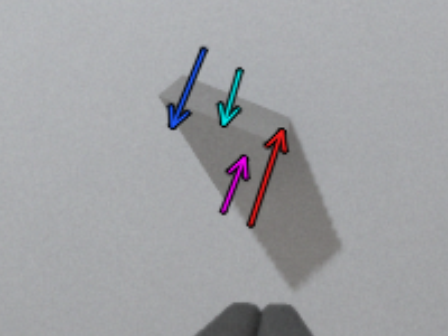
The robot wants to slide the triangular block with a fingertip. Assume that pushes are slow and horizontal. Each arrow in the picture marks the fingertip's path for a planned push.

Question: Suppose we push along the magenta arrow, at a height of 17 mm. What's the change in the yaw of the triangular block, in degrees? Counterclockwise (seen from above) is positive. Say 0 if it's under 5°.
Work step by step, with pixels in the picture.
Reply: The push goes from (223, 211) to (244, 158).
In the picture, it goes mostly up.
The center of mass is at (231, 134).
The push's line passes right of the center of mass.
Pushing up, right of the center of mass, turns it counterclockwise.
Answer: 27
